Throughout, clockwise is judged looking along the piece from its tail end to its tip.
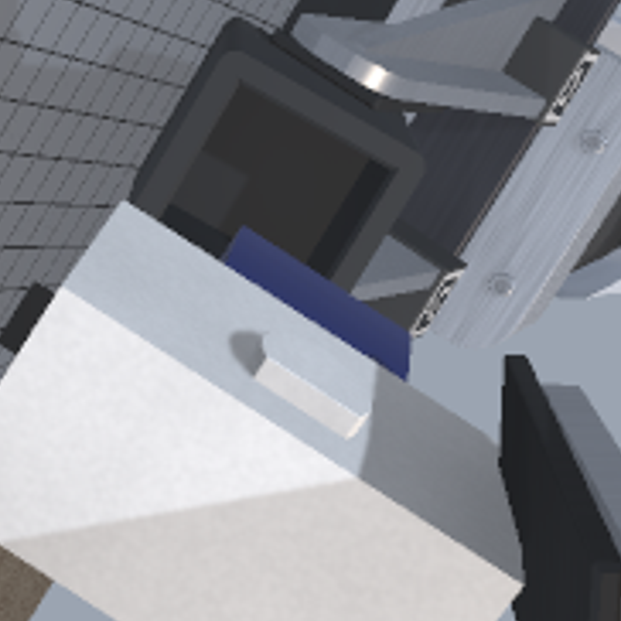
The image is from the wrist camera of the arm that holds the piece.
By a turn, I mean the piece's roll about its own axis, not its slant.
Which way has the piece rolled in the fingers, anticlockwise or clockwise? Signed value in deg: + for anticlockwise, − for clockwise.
-31
